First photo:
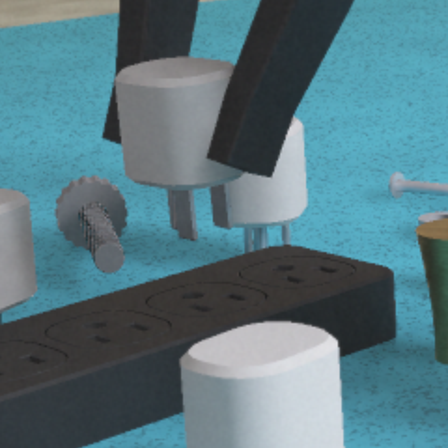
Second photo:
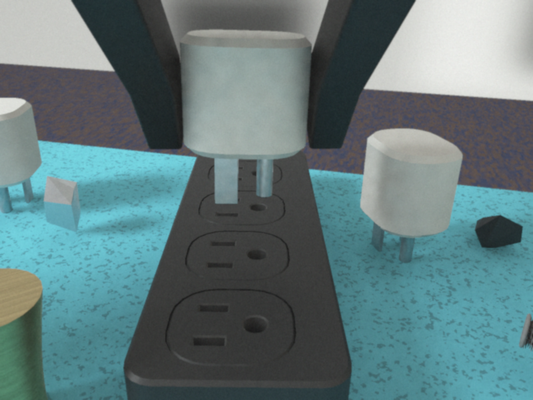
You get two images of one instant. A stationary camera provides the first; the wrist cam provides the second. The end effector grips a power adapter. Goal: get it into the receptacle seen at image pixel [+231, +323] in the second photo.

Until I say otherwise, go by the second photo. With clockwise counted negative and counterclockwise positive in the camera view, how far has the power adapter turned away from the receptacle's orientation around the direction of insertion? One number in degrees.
+2.0°
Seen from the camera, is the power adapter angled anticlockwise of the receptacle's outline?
Yes
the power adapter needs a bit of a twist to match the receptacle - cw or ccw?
cw
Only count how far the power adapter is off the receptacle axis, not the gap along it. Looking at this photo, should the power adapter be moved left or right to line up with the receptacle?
It should be moved left.
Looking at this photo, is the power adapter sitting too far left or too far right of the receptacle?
It's sitting too far right.
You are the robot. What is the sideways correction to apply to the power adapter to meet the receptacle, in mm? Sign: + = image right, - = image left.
-4 mm
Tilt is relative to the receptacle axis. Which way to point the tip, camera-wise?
Away from the camera.
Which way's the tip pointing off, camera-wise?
Toward the camera.
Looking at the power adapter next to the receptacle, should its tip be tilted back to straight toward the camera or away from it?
Its tip should be tilted back away from the camera.
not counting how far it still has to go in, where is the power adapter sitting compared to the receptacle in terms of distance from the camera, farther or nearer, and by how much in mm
farther, 35 mm
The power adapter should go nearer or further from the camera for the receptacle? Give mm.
Nearer, 35 mm.
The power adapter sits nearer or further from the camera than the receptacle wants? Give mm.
Further, 35 mm.
